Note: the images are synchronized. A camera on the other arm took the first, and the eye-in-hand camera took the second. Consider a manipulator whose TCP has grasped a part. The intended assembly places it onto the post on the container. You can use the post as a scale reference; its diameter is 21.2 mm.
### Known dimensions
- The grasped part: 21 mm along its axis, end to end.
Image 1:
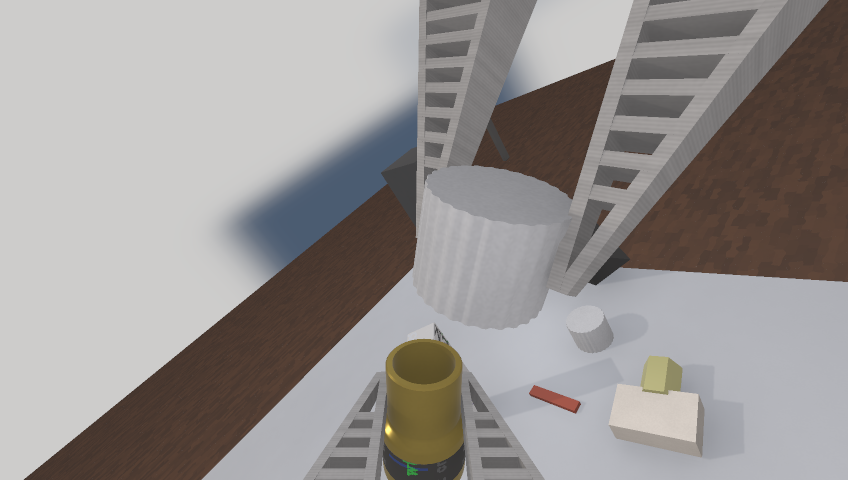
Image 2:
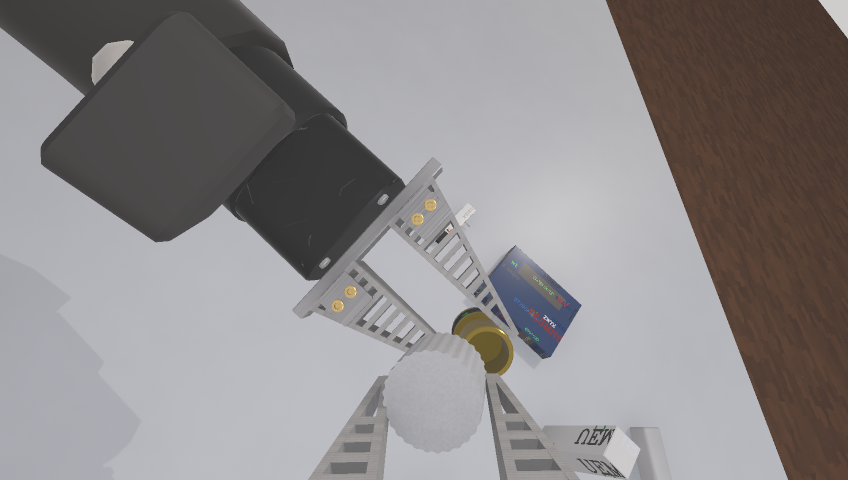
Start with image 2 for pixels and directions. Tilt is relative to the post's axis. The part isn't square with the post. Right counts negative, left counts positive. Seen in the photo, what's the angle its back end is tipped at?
10.0°
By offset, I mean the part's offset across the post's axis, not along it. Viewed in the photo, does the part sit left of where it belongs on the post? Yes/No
Yes
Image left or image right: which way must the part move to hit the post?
Image right
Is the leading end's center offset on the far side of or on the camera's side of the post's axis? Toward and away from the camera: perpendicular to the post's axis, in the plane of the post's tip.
camera's side
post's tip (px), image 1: (423, 361)
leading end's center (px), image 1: (477, 284)
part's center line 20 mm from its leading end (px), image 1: (498, 194)
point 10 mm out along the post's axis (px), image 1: (423, 330)
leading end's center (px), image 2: (443, 374)
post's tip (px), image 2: (487, 353)
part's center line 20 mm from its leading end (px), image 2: (432, 400)
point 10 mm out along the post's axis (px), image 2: (491, 360)
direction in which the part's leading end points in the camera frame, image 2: [0.21, 0.01, 0.98]
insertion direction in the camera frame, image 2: [0.03, 0.02, 1.00]
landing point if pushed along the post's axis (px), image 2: (441, 348)
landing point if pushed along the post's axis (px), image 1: (470, 402)
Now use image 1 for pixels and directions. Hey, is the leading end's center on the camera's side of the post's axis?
yes
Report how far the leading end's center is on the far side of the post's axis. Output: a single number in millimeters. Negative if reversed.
-14
